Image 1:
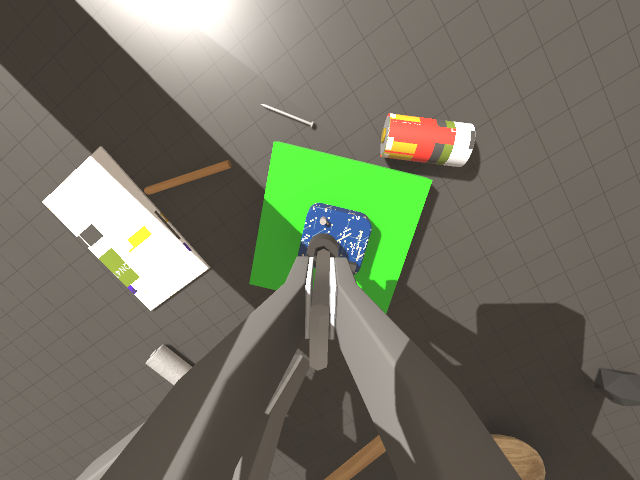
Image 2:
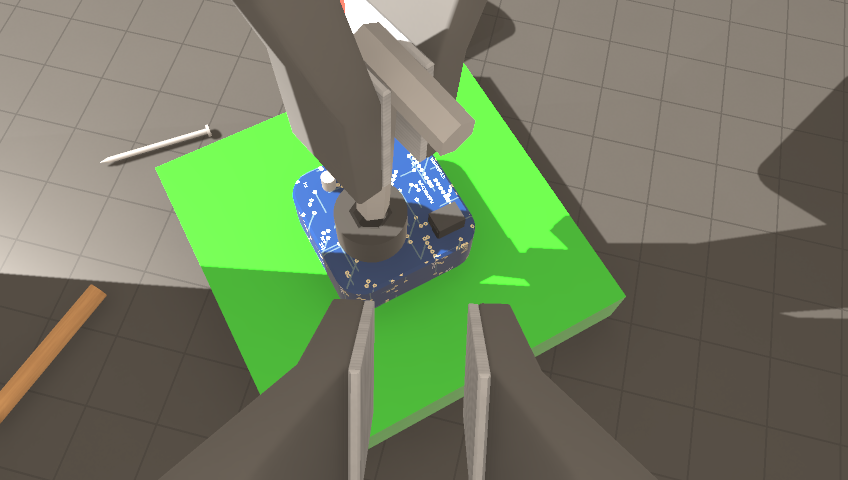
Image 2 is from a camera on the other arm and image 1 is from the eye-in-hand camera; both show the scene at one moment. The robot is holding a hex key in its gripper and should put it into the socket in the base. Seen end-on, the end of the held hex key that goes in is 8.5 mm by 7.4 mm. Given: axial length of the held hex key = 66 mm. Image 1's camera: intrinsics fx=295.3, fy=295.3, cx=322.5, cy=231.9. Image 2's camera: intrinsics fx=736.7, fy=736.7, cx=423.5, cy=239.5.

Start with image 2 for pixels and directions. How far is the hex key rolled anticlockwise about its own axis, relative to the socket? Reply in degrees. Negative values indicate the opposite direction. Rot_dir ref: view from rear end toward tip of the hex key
11

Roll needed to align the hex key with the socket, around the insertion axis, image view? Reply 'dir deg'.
cw 11

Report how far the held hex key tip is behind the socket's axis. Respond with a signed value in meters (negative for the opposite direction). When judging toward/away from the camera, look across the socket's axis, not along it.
0.000

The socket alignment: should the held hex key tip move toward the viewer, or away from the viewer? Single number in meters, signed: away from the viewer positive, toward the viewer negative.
0.000

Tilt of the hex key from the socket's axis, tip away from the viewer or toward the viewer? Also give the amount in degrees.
Away, 1°

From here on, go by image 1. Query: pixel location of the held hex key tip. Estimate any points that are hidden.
(323, 254)

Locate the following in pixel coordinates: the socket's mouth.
(322, 253)

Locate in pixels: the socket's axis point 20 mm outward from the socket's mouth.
(320, 267)

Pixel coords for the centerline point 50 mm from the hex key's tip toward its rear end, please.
(320, 302)

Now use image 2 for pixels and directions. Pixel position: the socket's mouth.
(370, 211)

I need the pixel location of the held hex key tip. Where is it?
(372, 207)

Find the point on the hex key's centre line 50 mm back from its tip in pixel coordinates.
(376, 94)

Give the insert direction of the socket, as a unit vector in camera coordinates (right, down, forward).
[-0.03, 0.41, 0.91]

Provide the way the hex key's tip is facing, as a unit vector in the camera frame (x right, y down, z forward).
[-0.08, 0.40, 0.91]

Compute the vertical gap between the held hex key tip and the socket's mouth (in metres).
0.001 m

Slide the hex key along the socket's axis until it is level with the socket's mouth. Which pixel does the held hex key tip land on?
(373, 209)

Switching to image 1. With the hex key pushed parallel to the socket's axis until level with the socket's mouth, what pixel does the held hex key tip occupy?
(323, 254)
